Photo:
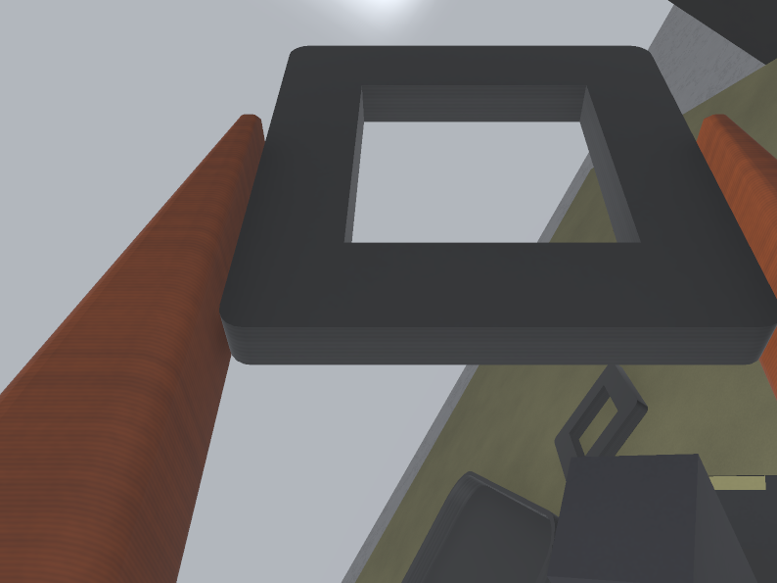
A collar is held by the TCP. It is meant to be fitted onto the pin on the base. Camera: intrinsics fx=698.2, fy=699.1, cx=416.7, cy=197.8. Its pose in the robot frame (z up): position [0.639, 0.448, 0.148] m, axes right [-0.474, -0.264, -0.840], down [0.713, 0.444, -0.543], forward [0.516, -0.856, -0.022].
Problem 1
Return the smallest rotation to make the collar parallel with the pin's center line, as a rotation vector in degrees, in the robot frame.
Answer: [9, 30, 2]

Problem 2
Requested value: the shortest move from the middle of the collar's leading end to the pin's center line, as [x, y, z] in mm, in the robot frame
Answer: [1.9, 4.2, 0.8]

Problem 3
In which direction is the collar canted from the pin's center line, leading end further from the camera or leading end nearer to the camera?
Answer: Further

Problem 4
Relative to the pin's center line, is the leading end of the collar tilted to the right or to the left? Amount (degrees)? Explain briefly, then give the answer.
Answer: Leading end at [479, 191]
10 mm back along its center line: [483, 127]
If it were straight, that would be at [444, 126]
The difference has a component of 32.8 px to the right
At about 8.21 px/mm, that's 32.8 / 8.21 = 4.0 mm
Its tail end leans asin(4.0 / 10) = 24° that way, so its leading end points to the left
Answer: Left, 24 degrees

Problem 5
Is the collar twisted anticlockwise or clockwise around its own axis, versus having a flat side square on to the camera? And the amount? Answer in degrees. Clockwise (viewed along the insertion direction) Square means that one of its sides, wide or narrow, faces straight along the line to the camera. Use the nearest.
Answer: Anticlockwise, 7 degrees

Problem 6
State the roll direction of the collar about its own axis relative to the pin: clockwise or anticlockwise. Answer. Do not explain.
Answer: Anticlockwise

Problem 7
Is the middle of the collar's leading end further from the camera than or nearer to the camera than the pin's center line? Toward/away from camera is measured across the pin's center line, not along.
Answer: Further

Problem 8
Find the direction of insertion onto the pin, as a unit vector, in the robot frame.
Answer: [0.55, -0.09, -0.83]
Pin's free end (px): [624, 513]
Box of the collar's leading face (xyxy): [225, 80, 769, 366]
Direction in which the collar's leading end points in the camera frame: [0.00, 0.76, 0.65]
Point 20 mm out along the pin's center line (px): [577, 428]
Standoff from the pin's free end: 60.0 mm
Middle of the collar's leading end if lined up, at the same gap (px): [459, 213]
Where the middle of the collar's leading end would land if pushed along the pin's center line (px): [636, 488]
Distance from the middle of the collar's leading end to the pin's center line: 4.7 mm
